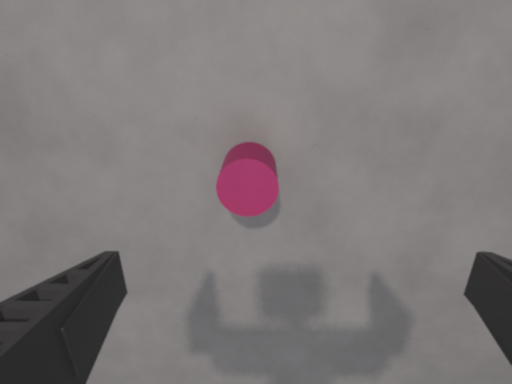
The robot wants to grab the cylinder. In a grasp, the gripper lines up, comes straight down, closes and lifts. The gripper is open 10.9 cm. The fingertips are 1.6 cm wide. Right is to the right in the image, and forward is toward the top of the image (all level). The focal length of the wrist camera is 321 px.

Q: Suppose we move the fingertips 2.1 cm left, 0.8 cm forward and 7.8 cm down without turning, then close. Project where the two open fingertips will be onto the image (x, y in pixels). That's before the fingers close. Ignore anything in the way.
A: (140, 167) and (346, 166)

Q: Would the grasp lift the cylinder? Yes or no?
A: No
